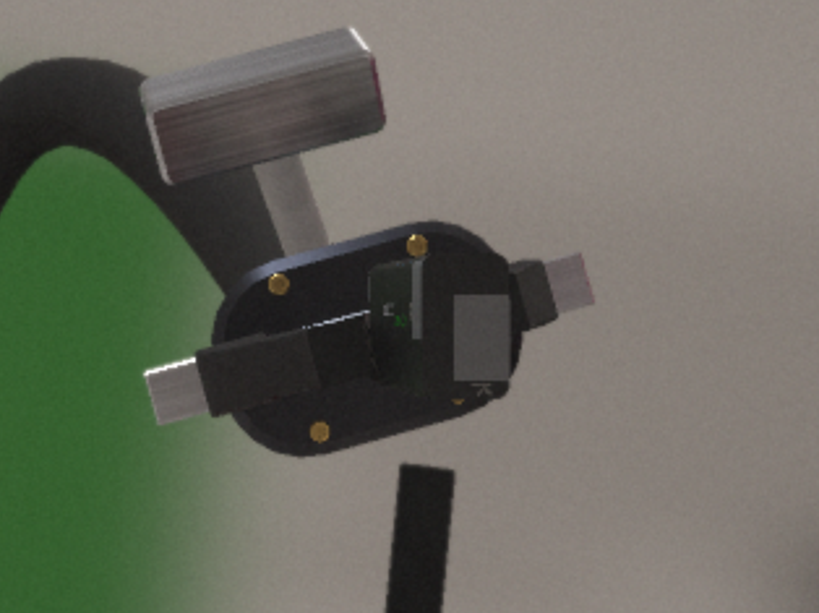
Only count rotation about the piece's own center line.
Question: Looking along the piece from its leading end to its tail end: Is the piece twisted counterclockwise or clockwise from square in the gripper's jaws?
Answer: clockwise
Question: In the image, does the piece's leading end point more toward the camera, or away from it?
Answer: toward
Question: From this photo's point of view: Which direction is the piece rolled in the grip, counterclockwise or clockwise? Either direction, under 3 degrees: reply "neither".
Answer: clockwise
